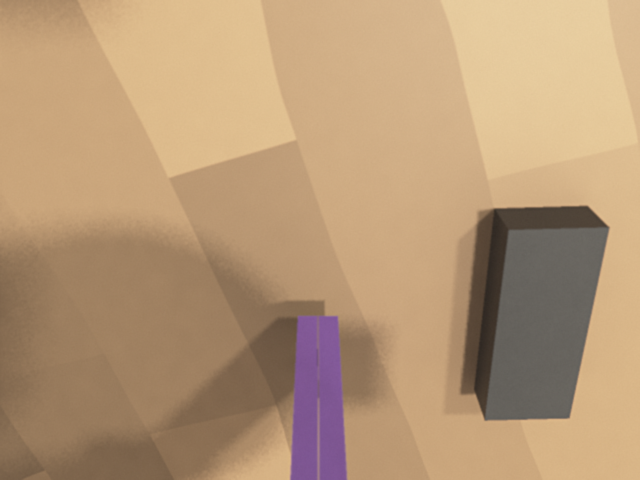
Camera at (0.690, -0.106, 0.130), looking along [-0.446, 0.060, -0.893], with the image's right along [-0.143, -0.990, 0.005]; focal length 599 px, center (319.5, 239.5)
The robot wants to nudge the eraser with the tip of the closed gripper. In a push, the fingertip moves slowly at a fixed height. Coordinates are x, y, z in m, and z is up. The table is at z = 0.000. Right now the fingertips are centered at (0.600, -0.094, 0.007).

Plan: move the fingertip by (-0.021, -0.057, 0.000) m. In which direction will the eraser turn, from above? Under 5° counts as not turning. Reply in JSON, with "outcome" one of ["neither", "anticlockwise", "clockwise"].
{"outcome": "anticlockwise"}
